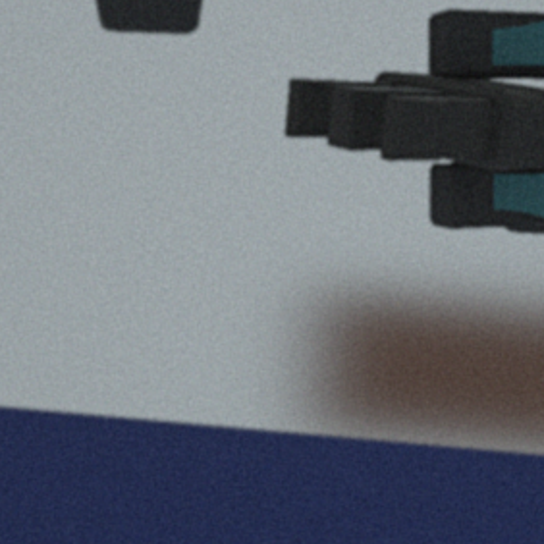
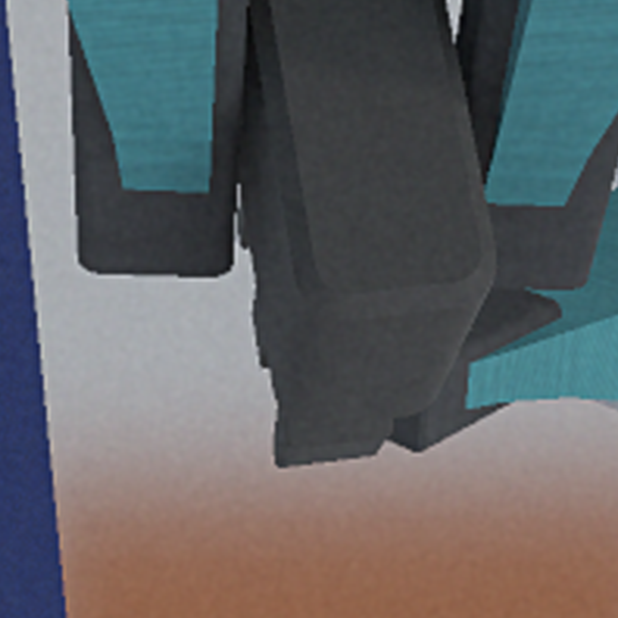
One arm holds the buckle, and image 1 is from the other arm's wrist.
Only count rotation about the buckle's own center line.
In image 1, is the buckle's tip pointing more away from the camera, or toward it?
Toward
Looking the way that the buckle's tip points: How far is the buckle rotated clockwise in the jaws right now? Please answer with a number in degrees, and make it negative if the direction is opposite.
-9
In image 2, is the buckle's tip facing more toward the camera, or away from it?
Away
